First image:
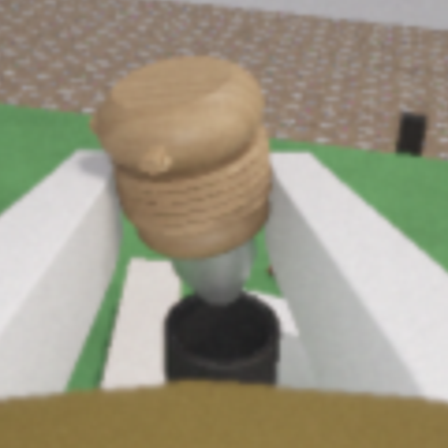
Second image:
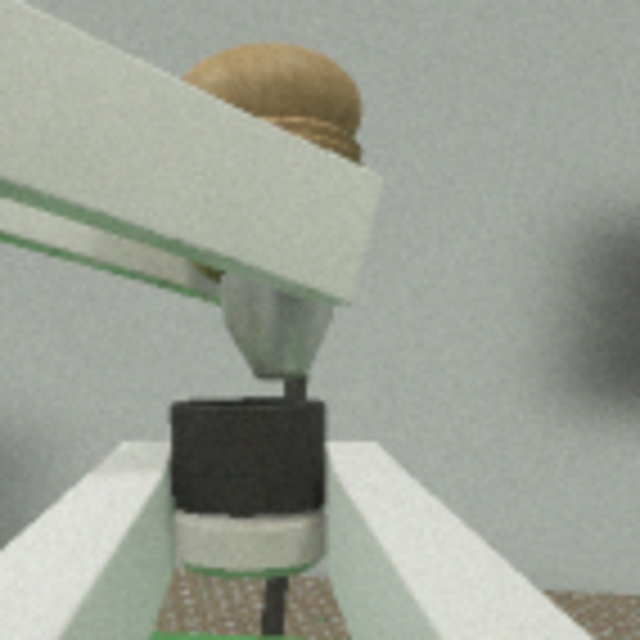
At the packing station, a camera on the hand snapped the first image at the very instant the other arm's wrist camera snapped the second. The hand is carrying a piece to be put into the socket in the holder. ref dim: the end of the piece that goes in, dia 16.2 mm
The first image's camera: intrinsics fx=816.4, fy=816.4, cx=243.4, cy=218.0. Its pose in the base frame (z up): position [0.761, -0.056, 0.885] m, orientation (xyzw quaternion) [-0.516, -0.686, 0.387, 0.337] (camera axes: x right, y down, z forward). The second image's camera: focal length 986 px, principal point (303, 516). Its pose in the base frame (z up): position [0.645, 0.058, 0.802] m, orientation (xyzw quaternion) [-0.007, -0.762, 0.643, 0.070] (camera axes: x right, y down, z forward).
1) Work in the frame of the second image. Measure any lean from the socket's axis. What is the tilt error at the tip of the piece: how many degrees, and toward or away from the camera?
12° toward the camera
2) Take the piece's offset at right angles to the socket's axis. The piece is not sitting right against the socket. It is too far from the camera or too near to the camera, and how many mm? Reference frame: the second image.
Too far from the camera, by 1.7 mm.
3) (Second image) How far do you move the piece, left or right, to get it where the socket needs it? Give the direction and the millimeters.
4.9 mm left
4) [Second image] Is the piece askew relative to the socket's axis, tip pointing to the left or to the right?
right
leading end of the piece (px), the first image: (222, 292)
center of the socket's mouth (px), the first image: (222, 324)
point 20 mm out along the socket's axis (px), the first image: (224, 237)
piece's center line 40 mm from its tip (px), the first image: (177, 104)
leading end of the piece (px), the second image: (281, 376)
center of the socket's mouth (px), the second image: (248, 401)
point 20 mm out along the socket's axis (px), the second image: (246, 258)
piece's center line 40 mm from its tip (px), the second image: (264, 105)
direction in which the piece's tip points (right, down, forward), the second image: [0.06, 1.00, -0.03]
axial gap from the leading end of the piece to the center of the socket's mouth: 3.5 mm
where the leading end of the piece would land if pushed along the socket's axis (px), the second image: (282, 400)
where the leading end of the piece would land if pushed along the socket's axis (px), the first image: (222, 306)
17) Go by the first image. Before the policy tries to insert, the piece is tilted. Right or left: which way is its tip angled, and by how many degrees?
Right, 12 degrees
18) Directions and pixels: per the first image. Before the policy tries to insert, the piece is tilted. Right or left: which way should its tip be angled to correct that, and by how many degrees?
Left, 12 degrees
